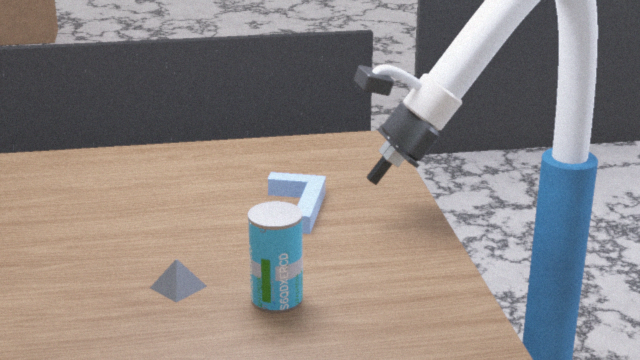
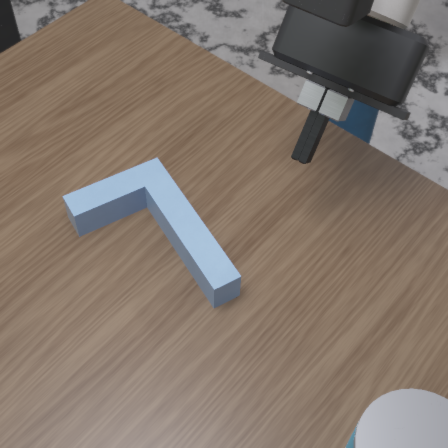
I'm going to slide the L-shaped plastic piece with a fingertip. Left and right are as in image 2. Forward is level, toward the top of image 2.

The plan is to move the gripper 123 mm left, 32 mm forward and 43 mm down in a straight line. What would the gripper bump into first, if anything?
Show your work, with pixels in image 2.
Path of the gripper's tip: [300, 160] to [147, 164]
Height above the table: 68 mm to 24 mm
After 120 mm, a finger hits the L-shaped plastic piece at [159, 161].
Answer: The L-shaped plastic piece
